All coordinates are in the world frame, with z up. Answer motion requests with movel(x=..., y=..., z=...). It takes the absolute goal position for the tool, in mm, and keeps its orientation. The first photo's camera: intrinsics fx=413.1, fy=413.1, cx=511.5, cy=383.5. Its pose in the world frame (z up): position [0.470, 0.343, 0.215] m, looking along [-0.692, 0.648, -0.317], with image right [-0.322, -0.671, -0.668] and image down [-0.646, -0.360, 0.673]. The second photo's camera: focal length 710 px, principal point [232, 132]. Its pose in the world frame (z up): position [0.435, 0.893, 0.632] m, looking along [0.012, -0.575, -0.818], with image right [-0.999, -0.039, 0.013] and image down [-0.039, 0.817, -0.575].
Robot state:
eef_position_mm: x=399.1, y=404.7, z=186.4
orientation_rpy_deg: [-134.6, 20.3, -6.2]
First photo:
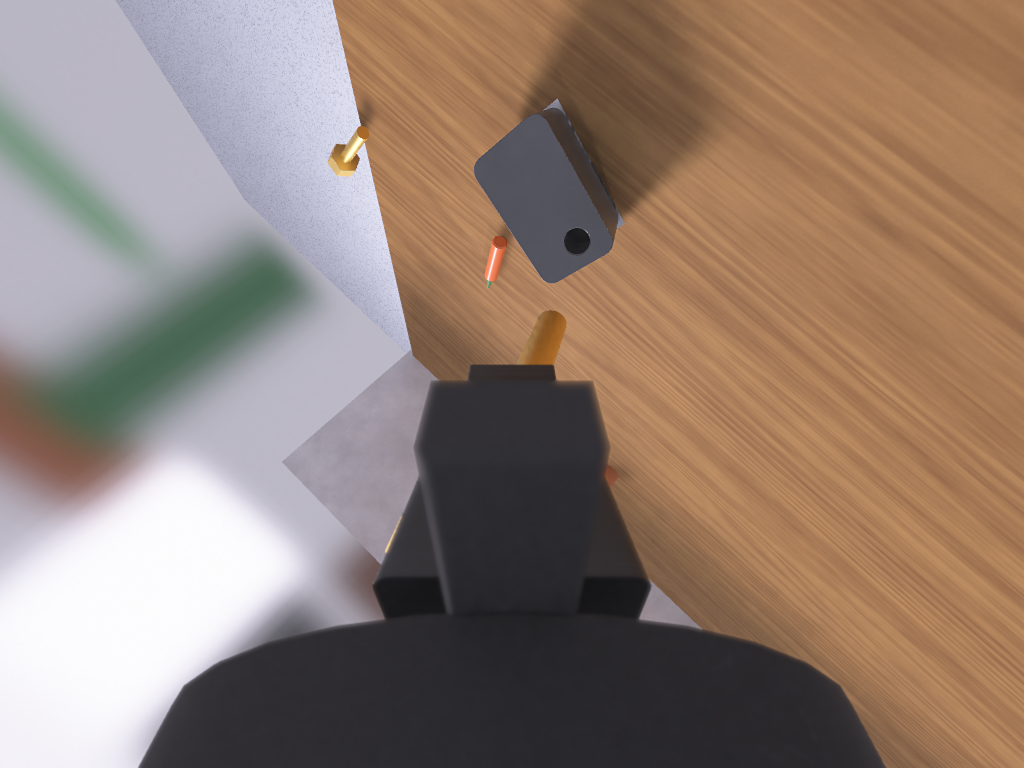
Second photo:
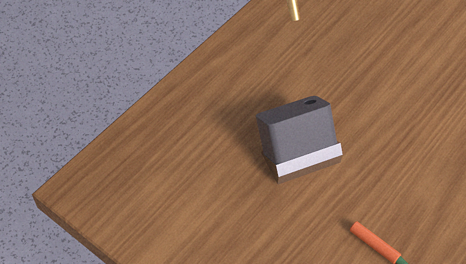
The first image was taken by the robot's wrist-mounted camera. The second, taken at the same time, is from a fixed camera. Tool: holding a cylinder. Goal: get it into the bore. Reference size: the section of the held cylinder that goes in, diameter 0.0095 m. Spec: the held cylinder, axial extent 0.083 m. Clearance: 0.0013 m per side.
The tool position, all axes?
x=399.1, y=404.7, z=186.4

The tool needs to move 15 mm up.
movel(x=399.1, y=404.7, z=201.4)
